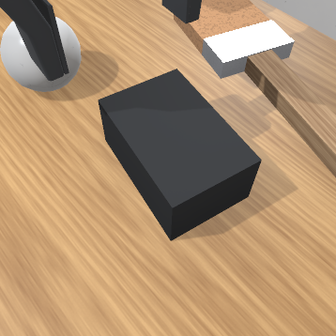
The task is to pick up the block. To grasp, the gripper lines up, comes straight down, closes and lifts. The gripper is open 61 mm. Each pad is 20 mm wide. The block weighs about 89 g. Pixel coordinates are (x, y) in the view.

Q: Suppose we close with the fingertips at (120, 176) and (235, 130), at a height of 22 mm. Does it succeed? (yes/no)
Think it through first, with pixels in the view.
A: Way in: clear.
The fingers overlap it by 10 mm from their tips.
Width at the pads: 46 mm
Once gripped, the pads press on it head-on.
Weight: about 89 g
Center of mass: (174, 149), 7 mm horizontally from the middle of where it's gripped
The pads can hold that.
Answer: yes
